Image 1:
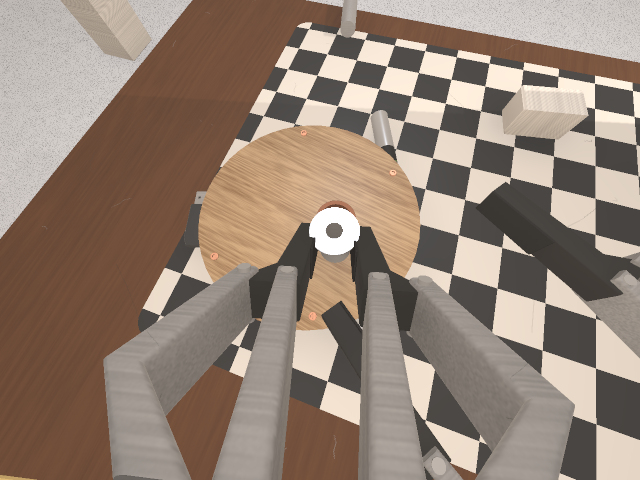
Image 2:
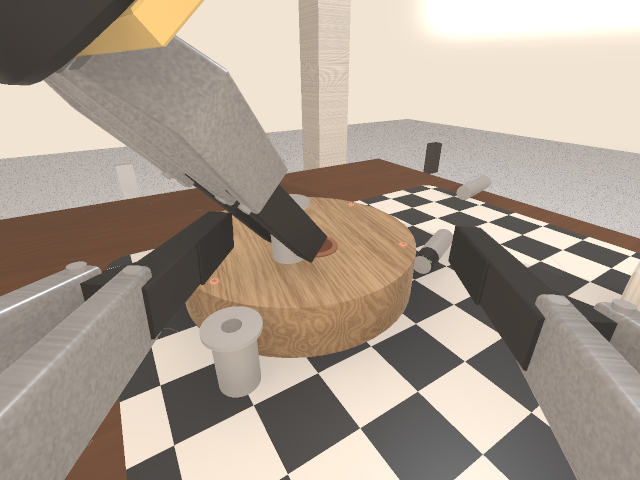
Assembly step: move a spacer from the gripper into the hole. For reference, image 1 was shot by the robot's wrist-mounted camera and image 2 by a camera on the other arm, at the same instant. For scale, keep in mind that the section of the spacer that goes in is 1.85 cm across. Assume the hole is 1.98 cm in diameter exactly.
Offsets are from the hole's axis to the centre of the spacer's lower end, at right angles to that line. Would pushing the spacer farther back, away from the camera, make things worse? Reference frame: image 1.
No
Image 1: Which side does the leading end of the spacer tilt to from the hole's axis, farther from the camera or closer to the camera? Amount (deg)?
1° farther
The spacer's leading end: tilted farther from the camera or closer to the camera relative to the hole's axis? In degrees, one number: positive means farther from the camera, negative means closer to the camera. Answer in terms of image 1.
1
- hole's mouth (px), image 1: [335, 218]
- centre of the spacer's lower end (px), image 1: [335, 248]
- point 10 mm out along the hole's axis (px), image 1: [336, 211]
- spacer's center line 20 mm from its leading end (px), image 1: [334, 237]
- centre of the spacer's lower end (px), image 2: [290, 255]
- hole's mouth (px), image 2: [315, 244]
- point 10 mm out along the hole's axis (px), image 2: [315, 229]
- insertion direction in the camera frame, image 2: [0.01, 0.89, 0.45]
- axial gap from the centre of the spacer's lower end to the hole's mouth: 0.16 cm
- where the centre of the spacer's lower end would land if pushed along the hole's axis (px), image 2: [290, 257]
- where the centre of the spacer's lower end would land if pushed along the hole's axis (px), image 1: [335, 248]
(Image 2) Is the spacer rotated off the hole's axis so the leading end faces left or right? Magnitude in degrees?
2° right
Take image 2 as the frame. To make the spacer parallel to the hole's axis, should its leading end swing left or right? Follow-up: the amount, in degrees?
2° left
